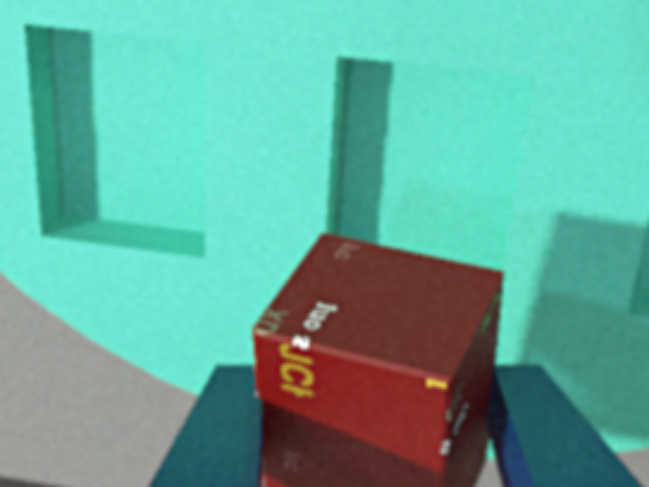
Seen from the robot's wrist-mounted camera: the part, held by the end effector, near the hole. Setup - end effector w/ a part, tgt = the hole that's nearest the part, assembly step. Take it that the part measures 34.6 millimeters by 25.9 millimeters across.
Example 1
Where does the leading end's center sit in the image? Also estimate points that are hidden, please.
(409, 347)
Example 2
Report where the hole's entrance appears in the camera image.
(421, 181)
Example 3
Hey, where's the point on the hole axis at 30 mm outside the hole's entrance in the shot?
(401, 262)
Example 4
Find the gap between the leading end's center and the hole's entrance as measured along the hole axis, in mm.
39.1
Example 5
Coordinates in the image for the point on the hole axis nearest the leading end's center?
(393, 292)
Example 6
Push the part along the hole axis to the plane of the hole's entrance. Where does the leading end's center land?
(434, 229)
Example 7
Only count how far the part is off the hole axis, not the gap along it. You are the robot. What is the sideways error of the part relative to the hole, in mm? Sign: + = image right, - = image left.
+3.9 mm
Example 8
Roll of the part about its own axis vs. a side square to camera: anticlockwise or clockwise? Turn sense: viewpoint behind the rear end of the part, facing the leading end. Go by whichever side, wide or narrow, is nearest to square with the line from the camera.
anticlockwise
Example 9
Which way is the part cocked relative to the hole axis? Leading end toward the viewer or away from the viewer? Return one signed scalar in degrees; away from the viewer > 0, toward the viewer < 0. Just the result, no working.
-10
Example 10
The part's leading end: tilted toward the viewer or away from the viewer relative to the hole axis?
toward
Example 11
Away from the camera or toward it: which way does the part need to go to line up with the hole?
toward
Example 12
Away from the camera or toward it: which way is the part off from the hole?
away
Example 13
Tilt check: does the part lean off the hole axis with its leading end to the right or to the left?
right
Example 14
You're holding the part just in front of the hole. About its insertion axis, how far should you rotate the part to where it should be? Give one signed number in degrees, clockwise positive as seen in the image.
+2°
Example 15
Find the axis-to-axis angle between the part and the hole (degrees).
15
